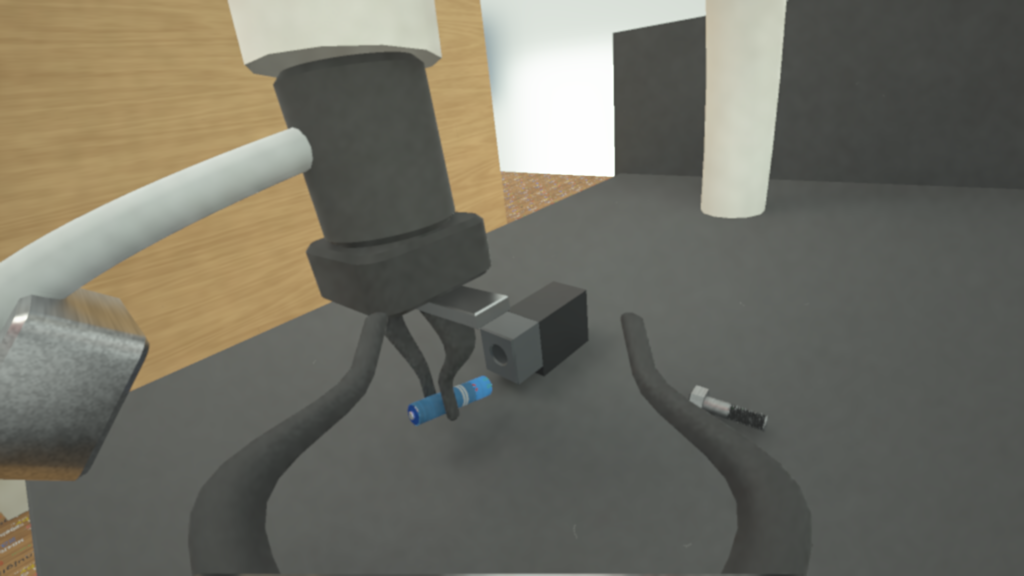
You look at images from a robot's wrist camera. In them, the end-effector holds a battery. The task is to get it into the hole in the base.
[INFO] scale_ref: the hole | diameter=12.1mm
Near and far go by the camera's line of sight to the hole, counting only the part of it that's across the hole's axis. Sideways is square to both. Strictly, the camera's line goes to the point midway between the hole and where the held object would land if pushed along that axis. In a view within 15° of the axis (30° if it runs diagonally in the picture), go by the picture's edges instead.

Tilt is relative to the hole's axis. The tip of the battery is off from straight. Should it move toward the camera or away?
toward
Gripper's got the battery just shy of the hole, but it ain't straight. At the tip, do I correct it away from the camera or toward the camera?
Toward
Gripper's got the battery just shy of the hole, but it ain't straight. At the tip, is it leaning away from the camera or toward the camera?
Away
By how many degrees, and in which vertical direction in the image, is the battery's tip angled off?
11.5° down
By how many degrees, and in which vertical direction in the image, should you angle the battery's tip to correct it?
11.5° up
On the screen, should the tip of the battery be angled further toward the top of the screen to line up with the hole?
Yes
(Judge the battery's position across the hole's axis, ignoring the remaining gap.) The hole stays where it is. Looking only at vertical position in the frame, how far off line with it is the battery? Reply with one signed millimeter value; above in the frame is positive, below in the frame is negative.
-9 mm
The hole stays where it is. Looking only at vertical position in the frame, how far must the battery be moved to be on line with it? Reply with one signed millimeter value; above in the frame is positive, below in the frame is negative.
+9 mm
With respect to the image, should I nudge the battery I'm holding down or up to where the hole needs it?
up
